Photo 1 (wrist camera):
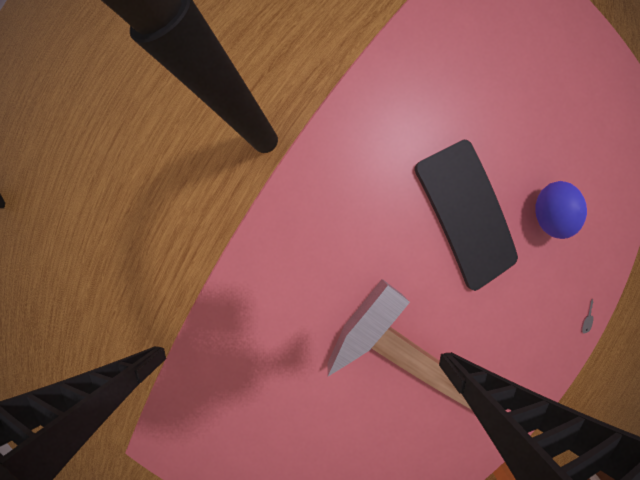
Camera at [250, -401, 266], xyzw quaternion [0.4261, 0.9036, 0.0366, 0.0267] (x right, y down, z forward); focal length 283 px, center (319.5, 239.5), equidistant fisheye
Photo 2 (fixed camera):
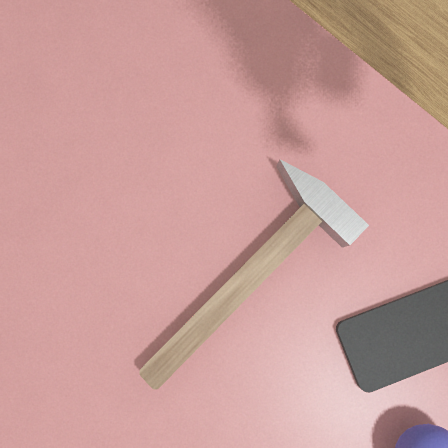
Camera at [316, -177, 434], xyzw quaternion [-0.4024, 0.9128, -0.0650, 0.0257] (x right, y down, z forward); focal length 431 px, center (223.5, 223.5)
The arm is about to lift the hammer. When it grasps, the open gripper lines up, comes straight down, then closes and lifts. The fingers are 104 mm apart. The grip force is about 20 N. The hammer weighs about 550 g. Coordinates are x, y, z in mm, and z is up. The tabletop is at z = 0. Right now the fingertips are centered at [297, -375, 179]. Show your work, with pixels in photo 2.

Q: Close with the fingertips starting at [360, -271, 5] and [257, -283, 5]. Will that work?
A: Open fingertips: [260, 188] and [340, 256]
Their height above the table: 5 mm
Way in: clear.
The fingers overlap it by 15 mm from their tips.
Width at the pads: 24 mm
Once gripped, the pads press on it head-on.
Weight: about 550 g
Center of mass: [312, 217], 11 mm horizontally from the middle of where it's gripped
The pads can hold that.
Answer: Yes.
